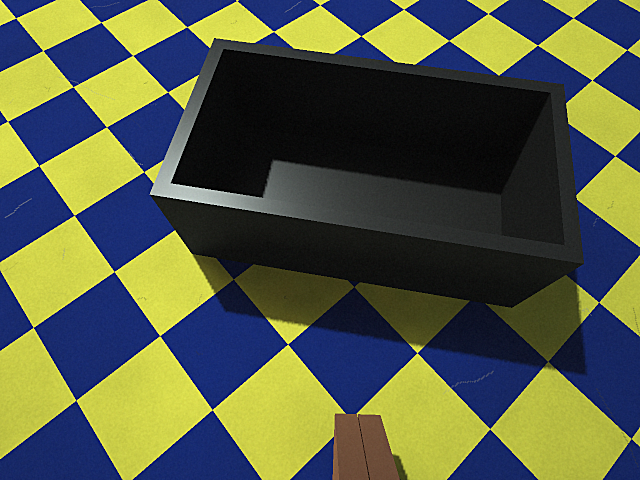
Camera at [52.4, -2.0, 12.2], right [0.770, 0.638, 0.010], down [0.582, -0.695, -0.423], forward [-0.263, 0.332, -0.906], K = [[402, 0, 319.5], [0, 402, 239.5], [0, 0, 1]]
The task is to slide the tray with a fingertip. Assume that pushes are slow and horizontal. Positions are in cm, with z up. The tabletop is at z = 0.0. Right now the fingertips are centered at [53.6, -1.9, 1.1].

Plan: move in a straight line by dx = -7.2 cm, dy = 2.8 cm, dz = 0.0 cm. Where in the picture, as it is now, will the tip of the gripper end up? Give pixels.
[228, 214]

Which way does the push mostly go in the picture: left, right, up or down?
up

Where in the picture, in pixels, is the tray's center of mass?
[363, 182]

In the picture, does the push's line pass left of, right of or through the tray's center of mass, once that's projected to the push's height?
Left of it

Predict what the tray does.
It slides, and turns clockwise by about 20° (seen from above).
